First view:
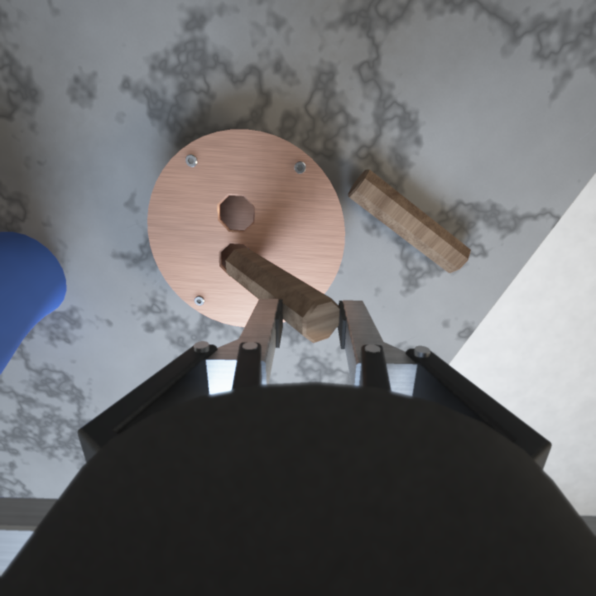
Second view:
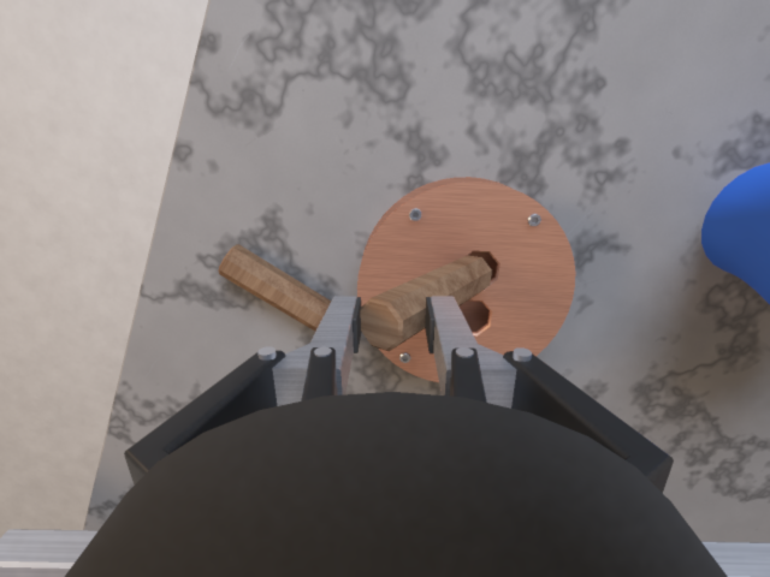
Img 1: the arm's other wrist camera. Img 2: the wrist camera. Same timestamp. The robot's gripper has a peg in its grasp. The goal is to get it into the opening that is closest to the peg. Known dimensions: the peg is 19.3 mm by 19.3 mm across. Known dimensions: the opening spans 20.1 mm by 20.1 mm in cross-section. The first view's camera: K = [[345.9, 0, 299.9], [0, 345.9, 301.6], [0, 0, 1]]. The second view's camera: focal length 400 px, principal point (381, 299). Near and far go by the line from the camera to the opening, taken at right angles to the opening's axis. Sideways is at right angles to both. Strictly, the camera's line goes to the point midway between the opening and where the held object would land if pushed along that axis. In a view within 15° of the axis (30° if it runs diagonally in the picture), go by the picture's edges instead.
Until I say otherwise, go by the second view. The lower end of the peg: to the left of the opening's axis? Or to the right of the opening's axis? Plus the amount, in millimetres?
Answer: Left, 2.9 mm
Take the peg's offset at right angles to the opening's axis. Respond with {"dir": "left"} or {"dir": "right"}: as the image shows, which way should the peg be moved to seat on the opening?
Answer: {"dir": "right"}
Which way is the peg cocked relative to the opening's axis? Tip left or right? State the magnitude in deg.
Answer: Right, 26 degrees
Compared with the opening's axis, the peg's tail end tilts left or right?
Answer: Left
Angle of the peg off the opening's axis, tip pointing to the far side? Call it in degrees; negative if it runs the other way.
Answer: 23
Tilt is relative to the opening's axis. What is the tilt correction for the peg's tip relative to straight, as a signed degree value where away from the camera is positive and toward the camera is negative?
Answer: -23°
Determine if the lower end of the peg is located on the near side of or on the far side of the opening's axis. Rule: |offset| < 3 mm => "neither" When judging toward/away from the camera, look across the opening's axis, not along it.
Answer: neither
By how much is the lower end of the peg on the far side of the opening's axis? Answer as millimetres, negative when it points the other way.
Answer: -2.3
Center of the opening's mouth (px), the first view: (236, 260)
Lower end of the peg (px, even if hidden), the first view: (240, 263)
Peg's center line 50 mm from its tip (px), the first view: (282, 293)
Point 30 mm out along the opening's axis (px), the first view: (225, 275)
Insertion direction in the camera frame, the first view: [0.03, -0.38, 0.92]
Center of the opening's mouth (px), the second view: (478, 270)
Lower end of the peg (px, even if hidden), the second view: (473, 274)
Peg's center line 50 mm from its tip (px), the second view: (426, 300)
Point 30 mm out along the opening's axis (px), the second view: (491, 290)
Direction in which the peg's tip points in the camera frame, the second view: [0.58, -0.27, 0.77]
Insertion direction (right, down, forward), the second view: [0.03, -0.38, 0.92]
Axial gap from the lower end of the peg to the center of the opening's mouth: 6.6 mm
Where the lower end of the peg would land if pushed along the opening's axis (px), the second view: (471, 270)
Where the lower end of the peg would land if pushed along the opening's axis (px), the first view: (242, 260)
